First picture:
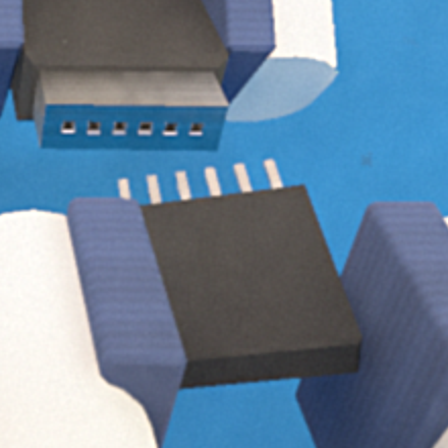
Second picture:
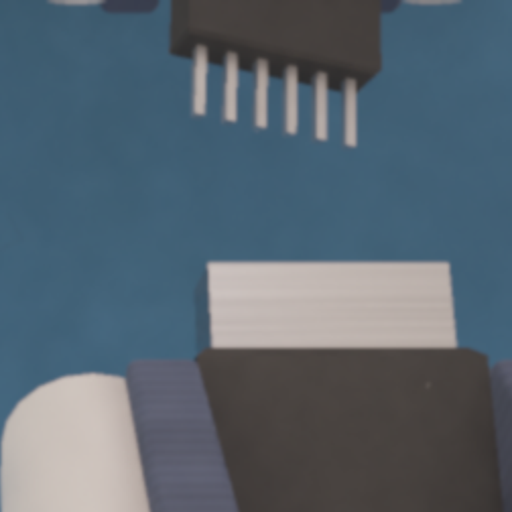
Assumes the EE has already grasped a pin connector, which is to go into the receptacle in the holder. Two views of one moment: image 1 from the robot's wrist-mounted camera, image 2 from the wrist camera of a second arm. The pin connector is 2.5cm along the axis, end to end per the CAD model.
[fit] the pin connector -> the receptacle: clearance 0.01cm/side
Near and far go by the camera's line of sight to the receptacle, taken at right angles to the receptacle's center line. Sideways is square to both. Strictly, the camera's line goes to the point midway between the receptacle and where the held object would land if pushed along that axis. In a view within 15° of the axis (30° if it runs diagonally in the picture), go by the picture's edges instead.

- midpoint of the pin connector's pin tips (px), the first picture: (194, 173)
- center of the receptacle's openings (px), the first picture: (133, 127)
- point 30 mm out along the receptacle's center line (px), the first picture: (200, 333)
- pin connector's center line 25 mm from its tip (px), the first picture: (243, 369)
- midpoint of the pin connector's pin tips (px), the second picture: (273, 132)
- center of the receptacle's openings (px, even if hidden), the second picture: (317, 277)
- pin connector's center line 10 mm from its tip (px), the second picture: (276, 16)
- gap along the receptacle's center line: 1.10 cm
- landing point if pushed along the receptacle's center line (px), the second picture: (282, 266)
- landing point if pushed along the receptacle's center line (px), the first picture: (170, 109)
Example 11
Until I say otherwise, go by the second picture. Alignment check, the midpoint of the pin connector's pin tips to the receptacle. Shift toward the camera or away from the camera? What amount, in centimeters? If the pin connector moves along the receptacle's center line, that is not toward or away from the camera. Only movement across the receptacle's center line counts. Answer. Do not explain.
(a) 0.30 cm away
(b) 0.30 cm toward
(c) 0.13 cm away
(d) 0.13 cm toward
a
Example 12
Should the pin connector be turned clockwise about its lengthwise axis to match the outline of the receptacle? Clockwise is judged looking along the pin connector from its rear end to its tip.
yes
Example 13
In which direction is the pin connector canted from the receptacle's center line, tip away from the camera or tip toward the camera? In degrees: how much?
toward, 2°
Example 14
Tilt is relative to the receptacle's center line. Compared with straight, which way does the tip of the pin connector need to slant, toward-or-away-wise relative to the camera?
Away from the camera
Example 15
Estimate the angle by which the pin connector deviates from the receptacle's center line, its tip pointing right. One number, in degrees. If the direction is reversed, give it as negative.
-4
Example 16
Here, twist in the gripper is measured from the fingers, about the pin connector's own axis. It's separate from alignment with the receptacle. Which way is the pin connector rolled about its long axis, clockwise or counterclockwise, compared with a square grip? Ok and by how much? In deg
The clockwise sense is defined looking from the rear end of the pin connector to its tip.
counterclockwise, 13°
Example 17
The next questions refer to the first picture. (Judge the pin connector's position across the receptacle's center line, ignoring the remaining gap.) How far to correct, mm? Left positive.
3.9 mm
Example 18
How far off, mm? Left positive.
-3.9 mm
